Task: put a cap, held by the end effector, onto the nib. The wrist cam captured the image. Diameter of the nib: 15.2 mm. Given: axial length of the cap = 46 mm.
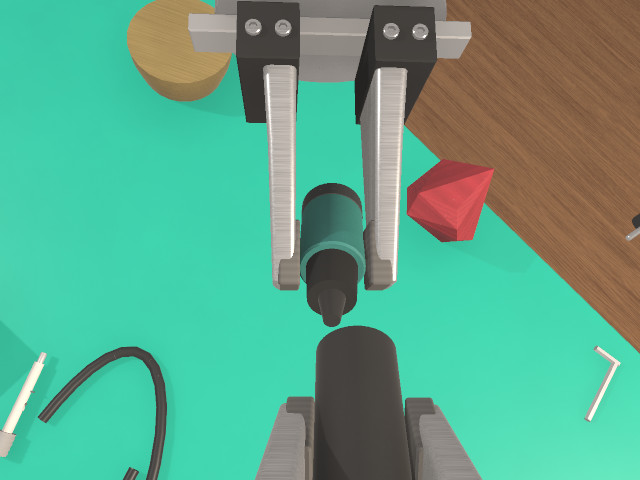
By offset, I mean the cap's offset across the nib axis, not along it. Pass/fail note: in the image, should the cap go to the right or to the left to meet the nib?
To the left
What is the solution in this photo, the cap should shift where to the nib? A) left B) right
A
